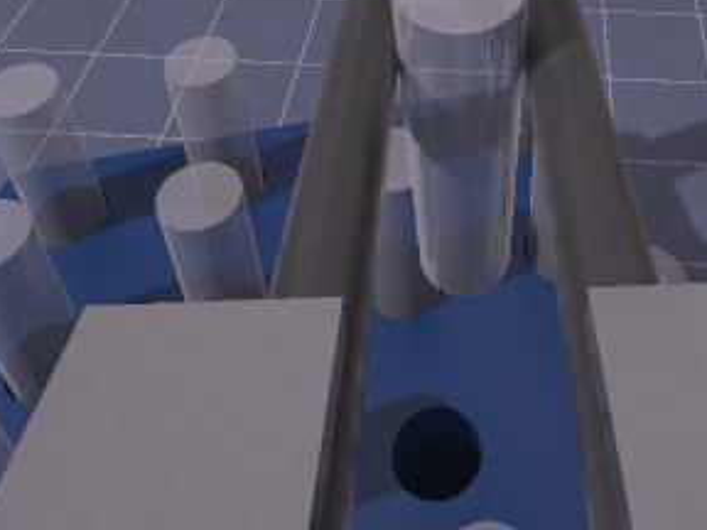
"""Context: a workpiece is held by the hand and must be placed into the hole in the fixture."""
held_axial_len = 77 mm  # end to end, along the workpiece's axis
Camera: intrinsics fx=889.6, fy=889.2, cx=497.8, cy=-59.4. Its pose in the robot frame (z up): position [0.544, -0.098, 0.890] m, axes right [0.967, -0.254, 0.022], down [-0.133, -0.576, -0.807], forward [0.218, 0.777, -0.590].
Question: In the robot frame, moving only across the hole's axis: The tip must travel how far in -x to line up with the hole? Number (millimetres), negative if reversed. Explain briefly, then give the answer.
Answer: Move right ≈ -5.8 mm, along [0.98, -0.19, 0.00]
Move away from the camera ≈ -13.9 mm, along [0.19, 0.98, 0.00]
x: -5.8 × 0.98 + -13.9 × 0.19 = -8.3 mm
So: 8.3
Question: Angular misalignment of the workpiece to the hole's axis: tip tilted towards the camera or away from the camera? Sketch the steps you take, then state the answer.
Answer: If it were straight, the workpiece would be seen about 34° from end-on
It's seen about 22° from end-on
Its top leans 34 - 22 = 12° towards the camera, so its tip points away from the camera
So: Away
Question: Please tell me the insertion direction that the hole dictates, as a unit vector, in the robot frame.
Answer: [0.00, 0.00, -1.00]
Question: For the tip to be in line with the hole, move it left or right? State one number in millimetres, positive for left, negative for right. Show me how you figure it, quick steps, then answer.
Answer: Tip at [465, 254], hole at [437, 452]
Gap along the axis ≈ 42.8 mm
Pushed straight in, it lands at [465, 379]
Its miss has a component of 29.2 px right
Scale that way ≈ 5.04 px/mm
Offset = 29.2 / 5.04 = 5.8 mm
So: 5.8
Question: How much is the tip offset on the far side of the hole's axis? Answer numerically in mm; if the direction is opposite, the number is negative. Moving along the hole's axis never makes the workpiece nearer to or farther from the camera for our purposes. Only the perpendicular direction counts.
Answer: 13.9
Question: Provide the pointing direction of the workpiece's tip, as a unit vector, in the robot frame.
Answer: [0.05, 0.20, -0.98]
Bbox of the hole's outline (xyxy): [391, 406, 482, 501]
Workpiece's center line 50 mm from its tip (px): [462, 105]
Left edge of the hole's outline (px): [391, 454]
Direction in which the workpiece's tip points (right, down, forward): [-0.02, 0.66, 0.75]
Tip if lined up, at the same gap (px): [432, 330]
